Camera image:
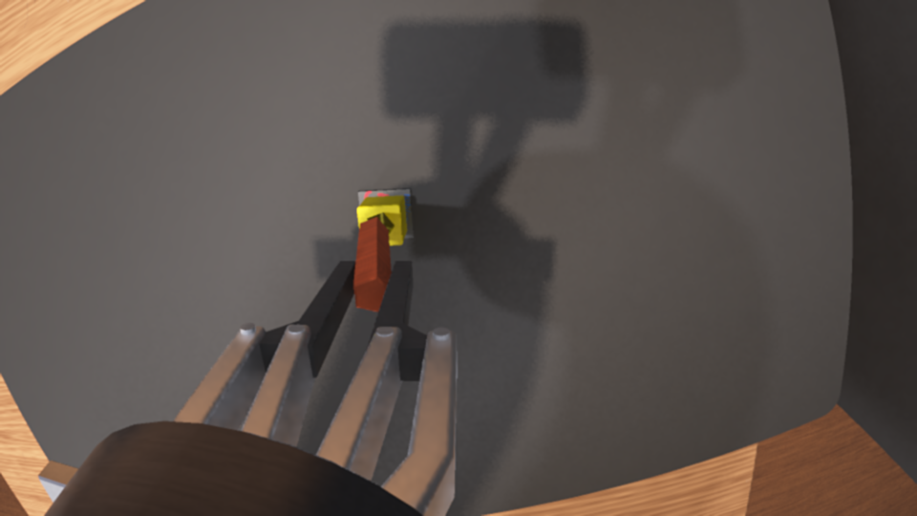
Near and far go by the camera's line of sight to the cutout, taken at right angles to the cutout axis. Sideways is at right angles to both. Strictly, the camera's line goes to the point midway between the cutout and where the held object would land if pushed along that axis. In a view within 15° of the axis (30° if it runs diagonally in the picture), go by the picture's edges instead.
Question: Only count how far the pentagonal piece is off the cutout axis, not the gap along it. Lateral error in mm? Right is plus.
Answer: -2 mm

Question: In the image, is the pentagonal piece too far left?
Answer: Yes

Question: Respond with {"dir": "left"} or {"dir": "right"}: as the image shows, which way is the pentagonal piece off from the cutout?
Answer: {"dir": "left"}

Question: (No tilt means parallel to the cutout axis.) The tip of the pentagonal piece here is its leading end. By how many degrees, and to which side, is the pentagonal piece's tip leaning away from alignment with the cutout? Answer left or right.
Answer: 8 degrees, left

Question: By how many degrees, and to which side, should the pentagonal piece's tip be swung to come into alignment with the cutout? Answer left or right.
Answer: 8 degrees, right

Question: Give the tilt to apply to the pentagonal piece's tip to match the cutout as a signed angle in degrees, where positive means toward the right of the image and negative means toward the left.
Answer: +8°
